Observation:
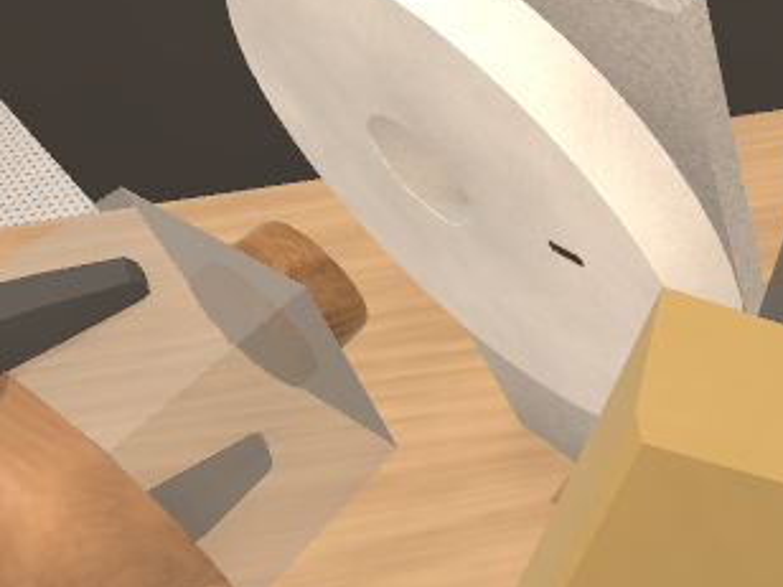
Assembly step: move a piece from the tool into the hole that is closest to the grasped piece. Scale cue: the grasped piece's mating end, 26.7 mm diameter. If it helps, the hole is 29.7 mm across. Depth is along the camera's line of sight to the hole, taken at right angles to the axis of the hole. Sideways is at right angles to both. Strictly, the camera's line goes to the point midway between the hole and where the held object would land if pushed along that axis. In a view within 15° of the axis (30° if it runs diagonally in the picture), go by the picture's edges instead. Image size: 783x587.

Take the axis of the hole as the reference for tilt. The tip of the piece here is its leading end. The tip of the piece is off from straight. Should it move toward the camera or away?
toward
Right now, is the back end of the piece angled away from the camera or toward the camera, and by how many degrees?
Toward the camera, 6 degrees
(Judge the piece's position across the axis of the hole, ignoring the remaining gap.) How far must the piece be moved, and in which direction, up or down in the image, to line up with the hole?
2.2 mm up
